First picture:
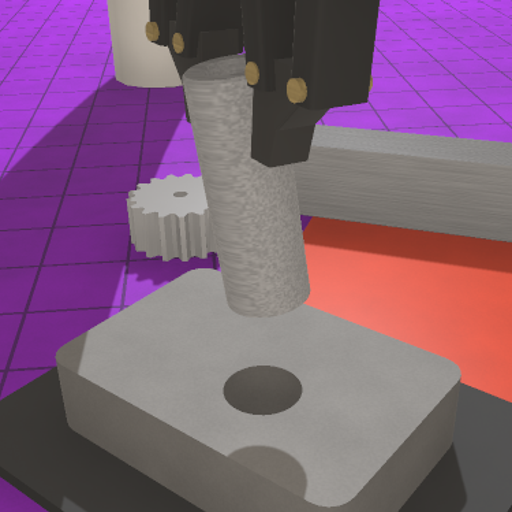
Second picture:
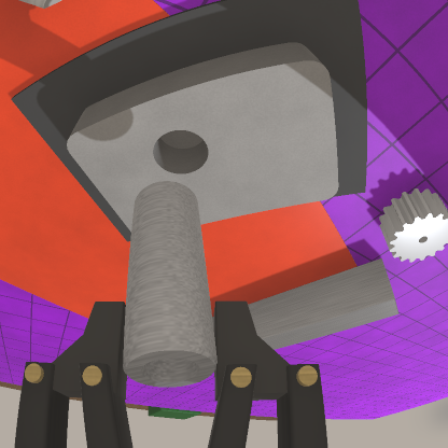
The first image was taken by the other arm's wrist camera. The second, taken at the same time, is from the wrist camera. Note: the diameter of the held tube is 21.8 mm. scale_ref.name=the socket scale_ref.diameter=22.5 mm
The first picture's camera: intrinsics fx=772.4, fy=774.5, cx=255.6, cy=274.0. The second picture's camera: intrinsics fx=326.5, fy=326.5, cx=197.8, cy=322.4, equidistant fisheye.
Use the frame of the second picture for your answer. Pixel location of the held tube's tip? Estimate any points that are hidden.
x=166, y=207
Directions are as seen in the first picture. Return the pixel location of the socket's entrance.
x=262, y=389
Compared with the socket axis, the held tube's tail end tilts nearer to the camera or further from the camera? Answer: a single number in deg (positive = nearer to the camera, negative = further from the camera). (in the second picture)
7
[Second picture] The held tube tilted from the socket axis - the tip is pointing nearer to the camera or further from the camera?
Further
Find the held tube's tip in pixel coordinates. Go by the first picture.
x=268, y=294
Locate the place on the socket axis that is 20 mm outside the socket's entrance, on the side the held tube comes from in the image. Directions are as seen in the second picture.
x=178, y=182
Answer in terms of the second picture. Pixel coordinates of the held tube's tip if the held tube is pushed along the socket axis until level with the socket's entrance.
x=171, y=153
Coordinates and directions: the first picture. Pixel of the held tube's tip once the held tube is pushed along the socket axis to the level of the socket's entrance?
x=270, y=395
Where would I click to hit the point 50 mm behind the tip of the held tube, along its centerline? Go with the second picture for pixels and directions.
x=169, y=335
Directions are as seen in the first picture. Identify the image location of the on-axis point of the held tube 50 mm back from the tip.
x=236, y=108
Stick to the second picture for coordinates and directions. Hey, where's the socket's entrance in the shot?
x=180, y=153
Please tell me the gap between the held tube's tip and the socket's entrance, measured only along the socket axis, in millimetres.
33.2 mm
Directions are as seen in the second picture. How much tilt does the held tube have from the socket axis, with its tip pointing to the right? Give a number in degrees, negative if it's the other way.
-4
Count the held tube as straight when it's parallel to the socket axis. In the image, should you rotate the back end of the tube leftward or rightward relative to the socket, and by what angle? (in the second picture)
Leftward, 4°
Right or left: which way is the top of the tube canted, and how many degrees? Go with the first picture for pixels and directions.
Left, 8 degrees
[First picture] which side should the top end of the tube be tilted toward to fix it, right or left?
right
